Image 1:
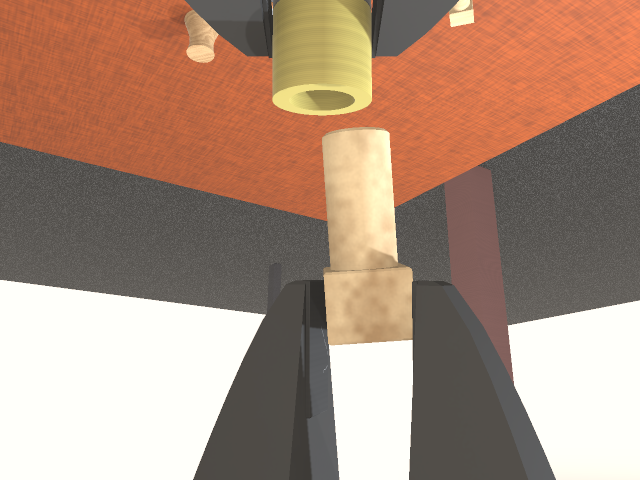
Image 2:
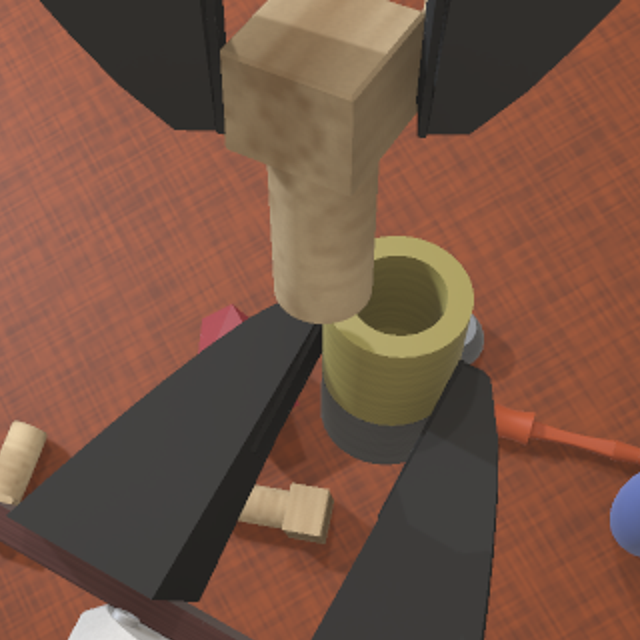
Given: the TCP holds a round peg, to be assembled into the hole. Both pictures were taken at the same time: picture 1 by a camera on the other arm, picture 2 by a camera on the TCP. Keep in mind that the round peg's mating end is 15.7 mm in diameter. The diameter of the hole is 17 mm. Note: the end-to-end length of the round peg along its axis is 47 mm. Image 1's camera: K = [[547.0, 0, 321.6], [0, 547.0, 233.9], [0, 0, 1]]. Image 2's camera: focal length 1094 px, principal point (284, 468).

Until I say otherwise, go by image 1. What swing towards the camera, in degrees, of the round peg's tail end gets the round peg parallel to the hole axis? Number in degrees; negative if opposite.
4.5
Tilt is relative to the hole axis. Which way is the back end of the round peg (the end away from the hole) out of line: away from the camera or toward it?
Away from the camera
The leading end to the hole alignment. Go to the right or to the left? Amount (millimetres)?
8.1 mm left
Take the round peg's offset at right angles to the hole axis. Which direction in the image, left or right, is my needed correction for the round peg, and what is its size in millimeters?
Left, 8.1 mm
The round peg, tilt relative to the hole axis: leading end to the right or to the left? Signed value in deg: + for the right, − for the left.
-3.7
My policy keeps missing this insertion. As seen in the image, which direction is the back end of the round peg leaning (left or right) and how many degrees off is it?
Right, 3.7 degrees
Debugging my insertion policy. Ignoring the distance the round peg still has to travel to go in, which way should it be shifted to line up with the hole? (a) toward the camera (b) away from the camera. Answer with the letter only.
b
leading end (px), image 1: (355, 133)
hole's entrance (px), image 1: (322, 100)
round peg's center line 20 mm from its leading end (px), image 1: (360, 218)
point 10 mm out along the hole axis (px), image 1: (322, 138)
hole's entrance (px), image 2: (399, 294)
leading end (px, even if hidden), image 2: (323, 289)
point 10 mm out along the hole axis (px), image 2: (404, 258)
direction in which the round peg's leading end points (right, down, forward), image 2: [0.03, 0.54, 0.84]
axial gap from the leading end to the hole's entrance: 12.0 mm
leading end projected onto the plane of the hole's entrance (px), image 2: (321, 332)
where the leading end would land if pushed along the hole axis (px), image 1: (354, 82)
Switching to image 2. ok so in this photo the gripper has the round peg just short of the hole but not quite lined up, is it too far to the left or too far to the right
too far to the left
